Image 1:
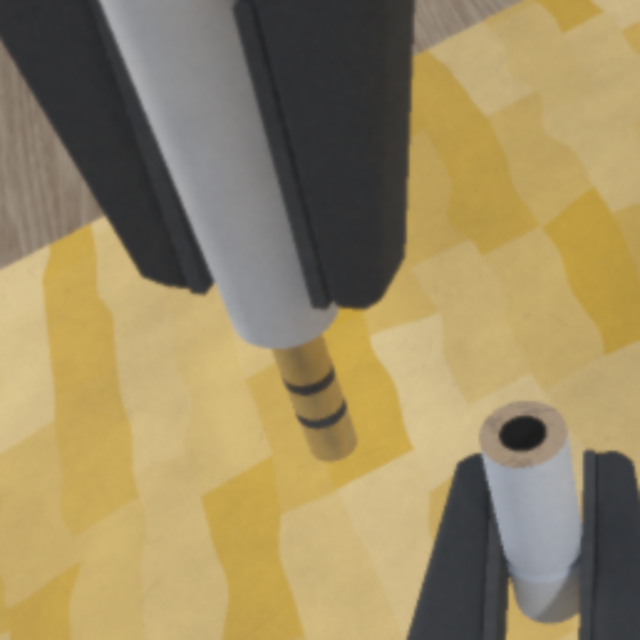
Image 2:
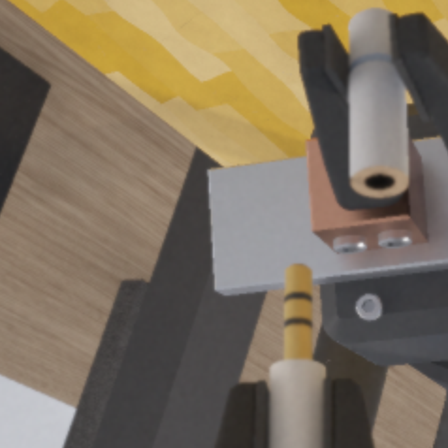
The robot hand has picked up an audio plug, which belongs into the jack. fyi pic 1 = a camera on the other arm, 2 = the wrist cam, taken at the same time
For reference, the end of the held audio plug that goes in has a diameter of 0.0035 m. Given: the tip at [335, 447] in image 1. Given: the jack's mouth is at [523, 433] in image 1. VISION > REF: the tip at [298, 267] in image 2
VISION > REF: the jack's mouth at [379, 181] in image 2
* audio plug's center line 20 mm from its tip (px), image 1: [260, 241]
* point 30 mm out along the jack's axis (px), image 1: [465, 126]
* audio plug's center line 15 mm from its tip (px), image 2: [298, 376]
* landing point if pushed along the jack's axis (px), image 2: [298, 221]
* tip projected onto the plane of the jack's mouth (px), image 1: [355, 503]

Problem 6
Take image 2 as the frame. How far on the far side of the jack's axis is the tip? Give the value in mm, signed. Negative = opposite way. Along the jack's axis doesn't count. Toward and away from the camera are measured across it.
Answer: +9.9

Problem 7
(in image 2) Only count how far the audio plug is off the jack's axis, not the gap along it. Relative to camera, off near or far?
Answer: Far

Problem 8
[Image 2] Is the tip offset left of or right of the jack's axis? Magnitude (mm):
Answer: 10.2 mm left

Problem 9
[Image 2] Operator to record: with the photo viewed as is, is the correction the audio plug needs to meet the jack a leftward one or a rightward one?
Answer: Rightward

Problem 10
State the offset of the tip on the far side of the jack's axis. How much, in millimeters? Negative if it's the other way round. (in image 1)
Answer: -2.7

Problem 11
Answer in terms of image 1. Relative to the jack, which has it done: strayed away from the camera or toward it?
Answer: toward
